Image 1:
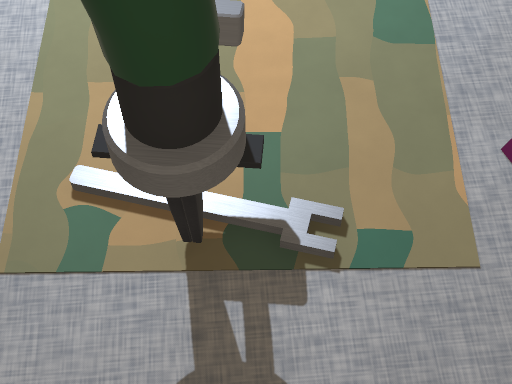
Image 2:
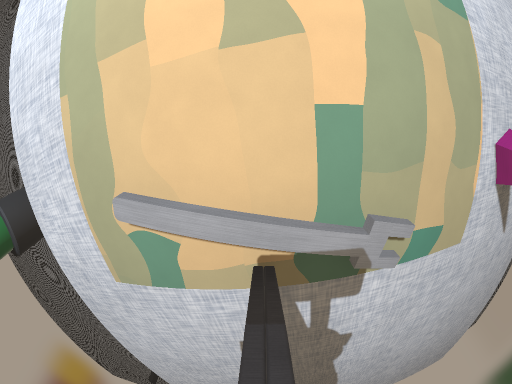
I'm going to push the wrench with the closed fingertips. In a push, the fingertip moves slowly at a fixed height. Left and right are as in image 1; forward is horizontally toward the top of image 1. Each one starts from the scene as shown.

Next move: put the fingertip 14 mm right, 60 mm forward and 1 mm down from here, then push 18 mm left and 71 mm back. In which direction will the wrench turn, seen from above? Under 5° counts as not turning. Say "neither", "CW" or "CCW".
CCW

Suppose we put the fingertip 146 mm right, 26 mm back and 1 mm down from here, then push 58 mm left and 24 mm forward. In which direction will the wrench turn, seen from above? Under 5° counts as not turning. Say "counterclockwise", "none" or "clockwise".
none

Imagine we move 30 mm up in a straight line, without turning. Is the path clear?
Yes.

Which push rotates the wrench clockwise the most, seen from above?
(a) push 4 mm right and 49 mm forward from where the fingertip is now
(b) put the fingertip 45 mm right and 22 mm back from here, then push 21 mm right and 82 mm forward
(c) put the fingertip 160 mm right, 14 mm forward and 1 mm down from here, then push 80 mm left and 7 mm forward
(a)

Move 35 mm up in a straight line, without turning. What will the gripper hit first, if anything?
Nothing

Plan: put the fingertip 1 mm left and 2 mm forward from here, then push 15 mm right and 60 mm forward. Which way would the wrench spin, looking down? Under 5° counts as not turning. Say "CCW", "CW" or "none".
CW

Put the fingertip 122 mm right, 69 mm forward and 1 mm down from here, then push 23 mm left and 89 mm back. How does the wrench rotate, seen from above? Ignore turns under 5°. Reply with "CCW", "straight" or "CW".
CW

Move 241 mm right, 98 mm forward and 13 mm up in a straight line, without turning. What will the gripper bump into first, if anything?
The wrench

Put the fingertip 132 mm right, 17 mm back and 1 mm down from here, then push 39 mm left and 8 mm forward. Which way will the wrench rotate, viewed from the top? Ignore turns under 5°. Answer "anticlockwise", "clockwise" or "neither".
neither

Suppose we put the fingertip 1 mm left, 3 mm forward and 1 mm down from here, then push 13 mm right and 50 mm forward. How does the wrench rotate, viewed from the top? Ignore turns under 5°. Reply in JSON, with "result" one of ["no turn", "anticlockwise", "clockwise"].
{"result": "clockwise"}

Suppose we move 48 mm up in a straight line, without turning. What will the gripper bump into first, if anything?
Nothing
